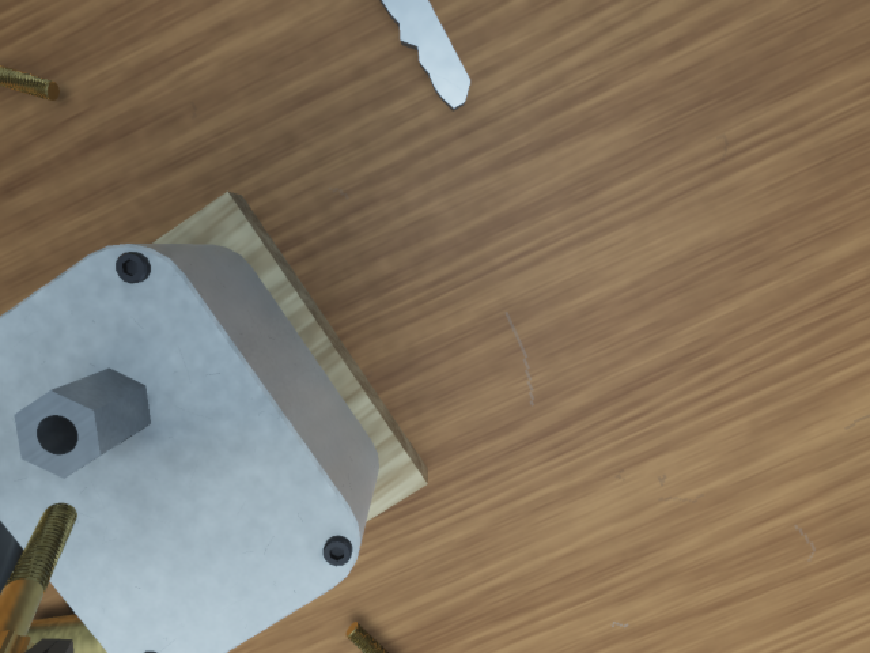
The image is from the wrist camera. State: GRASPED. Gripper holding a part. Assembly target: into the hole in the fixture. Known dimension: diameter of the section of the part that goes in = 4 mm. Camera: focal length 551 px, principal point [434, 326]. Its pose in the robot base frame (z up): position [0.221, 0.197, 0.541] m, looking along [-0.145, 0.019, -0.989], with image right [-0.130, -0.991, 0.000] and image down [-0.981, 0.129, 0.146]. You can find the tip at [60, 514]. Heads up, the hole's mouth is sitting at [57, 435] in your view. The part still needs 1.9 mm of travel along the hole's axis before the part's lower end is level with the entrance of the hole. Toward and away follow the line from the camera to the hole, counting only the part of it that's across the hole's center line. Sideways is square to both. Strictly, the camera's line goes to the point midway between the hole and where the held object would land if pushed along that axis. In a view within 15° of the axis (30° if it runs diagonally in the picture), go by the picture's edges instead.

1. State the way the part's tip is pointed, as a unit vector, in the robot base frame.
[0.21, 0.29, -0.93]

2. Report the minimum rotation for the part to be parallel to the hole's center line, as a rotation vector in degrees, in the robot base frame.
[-17, 12, 0]

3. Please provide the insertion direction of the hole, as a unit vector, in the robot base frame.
[0.00, 0.00, -1.00]

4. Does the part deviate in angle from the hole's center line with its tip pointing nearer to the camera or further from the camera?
further

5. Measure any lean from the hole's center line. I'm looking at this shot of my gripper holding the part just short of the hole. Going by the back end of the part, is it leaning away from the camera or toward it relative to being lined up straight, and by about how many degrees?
Toward the camera, 11.3°

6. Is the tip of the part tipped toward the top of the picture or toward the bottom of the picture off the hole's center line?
up

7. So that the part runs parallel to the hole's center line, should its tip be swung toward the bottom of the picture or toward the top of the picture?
down

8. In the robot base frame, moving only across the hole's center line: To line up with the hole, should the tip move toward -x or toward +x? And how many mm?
+x, 10 mm

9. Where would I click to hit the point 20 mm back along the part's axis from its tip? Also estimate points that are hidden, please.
[2, 635]

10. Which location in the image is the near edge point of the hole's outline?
[74, 424]

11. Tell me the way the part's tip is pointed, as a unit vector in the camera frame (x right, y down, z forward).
[-0.32, -0.30, 0.90]

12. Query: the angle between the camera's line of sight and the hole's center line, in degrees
38.5°

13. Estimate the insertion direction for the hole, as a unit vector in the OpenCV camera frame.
[0.00, -0.15, 0.99]

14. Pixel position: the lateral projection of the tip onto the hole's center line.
[47, 440]

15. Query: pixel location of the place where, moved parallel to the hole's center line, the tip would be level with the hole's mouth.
[70, 508]
